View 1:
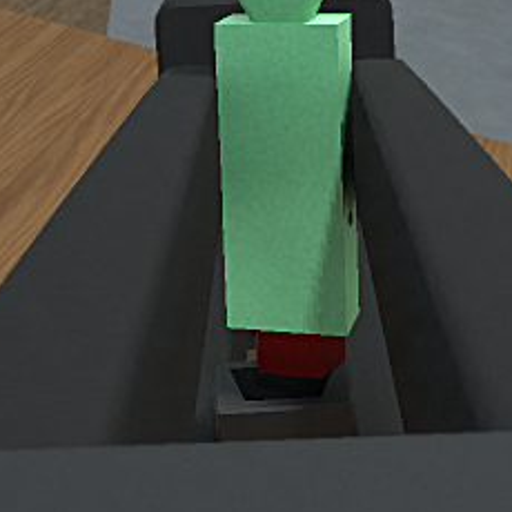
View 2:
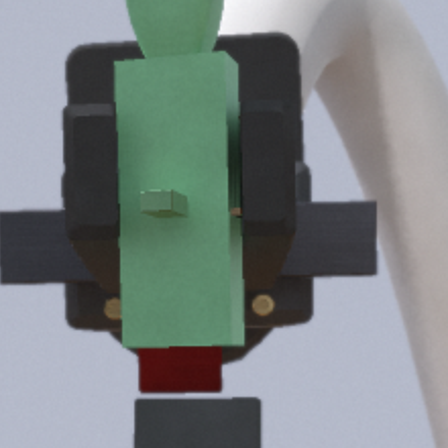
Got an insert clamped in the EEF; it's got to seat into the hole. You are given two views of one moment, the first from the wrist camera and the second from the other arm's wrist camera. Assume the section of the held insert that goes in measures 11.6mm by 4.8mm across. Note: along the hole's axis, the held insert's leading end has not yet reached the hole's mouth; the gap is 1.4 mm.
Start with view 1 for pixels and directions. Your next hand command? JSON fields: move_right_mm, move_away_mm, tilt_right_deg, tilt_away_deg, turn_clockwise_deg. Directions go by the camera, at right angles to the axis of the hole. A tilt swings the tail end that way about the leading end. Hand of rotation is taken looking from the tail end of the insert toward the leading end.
{"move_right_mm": -1.7, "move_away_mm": -0.7, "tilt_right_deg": -2, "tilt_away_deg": -15, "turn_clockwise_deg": -15}
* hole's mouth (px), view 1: (282, 381)
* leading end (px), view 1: (295, 368)
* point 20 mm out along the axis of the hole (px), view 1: (273, 246)
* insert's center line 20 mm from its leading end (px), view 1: (290, 212)
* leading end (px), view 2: (185, 392)
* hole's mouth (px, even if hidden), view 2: (197, 404)
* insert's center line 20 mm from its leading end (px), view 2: (181, 243)
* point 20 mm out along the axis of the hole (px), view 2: (197, 263)
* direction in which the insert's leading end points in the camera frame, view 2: [0.02, 1.00, 0.05]
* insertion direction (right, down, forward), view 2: [0.00, 0.98, -0.21]
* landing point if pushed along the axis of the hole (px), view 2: (185, 403)
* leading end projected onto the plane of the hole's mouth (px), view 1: (296, 377)
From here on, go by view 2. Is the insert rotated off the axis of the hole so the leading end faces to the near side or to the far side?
far side
